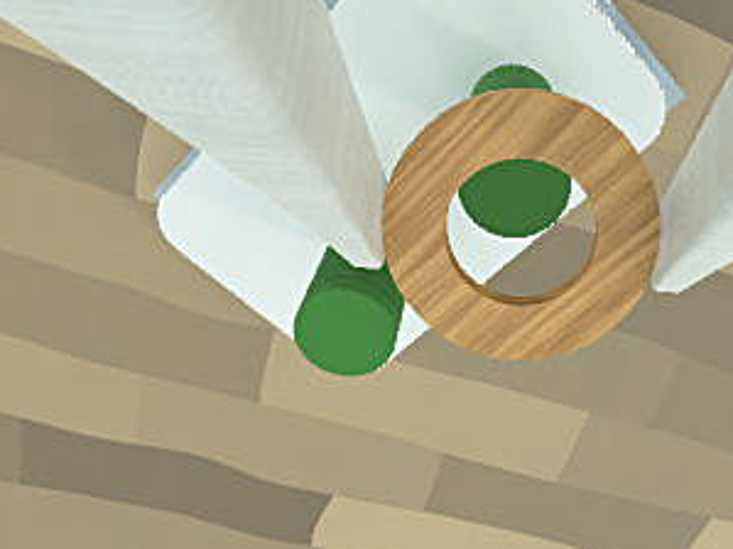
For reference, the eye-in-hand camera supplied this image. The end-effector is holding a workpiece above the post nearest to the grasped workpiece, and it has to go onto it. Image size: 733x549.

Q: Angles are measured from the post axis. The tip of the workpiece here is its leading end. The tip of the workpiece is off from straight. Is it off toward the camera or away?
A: away

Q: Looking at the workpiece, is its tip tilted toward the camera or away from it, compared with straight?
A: away

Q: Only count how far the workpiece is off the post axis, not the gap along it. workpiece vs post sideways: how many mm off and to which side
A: 1 mm, right

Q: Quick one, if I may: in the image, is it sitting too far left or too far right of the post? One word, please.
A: right

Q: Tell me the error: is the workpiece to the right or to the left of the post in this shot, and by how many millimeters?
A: To the right, 1 millimeter
